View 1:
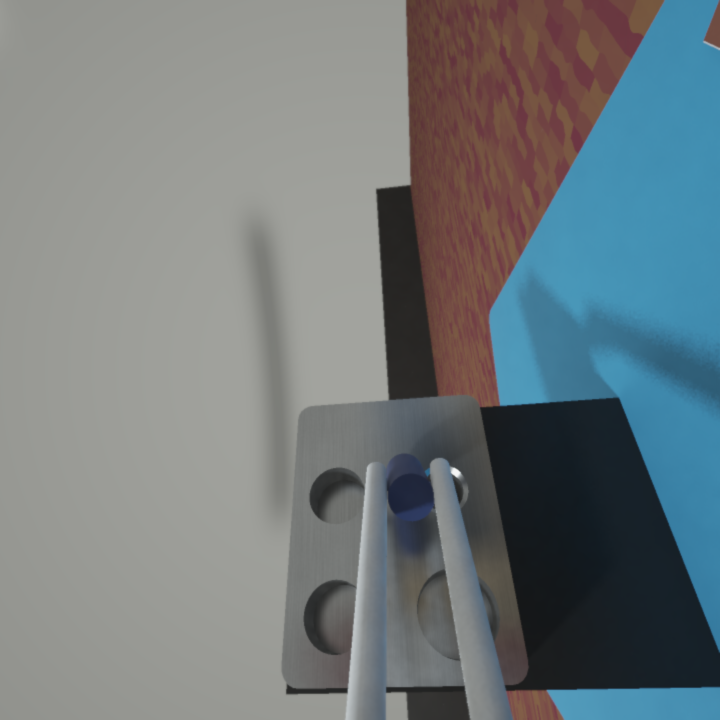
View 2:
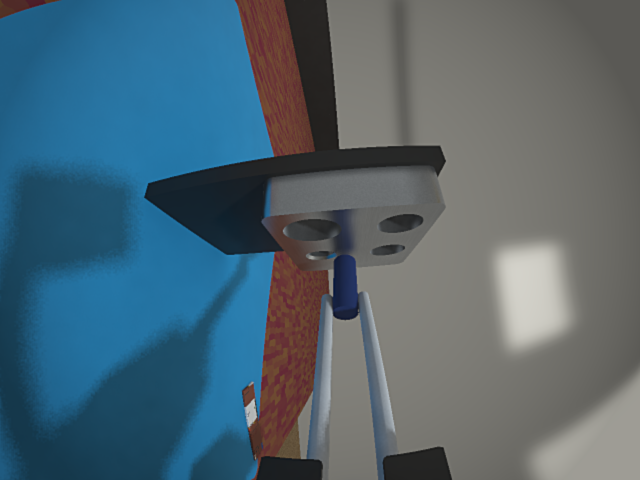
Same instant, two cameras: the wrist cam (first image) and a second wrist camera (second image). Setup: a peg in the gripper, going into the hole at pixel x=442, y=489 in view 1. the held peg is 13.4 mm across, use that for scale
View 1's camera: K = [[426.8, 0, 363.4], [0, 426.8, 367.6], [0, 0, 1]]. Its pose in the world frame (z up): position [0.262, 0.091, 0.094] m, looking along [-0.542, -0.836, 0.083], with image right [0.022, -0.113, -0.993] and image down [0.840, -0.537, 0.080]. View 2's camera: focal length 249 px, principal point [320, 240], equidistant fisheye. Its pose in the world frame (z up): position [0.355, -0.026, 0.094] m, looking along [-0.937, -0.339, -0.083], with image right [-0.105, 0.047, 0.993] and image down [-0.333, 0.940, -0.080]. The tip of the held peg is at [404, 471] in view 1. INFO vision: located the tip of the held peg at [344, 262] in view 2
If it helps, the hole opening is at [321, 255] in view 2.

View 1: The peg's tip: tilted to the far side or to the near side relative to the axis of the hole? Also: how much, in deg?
Far side, 30°
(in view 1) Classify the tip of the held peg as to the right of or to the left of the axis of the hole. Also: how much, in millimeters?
Left, 14.0 mm
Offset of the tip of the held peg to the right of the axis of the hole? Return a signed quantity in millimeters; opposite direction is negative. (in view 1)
-14.0
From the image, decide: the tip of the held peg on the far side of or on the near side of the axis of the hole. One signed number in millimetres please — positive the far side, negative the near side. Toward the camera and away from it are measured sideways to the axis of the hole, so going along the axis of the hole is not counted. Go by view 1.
4.7
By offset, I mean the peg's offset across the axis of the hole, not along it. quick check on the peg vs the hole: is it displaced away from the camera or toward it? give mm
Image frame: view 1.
away from the camera, 4.7 mm
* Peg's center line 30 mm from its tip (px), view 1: [409, 491]
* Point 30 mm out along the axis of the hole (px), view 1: [446, 459]
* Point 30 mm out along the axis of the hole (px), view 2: [323, 307]
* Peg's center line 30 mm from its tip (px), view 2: [345, 303]
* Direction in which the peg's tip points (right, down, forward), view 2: [0.06, -0.65, 0.76]
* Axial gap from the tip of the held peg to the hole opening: 3.5 mm
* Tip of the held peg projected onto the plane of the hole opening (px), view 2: [344, 256]
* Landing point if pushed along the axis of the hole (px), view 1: [404, 474]
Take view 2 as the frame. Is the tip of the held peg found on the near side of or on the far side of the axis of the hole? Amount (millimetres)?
Far side, 5.6 mm
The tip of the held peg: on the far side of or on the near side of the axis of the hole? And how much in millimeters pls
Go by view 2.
Far side, 5.6 mm
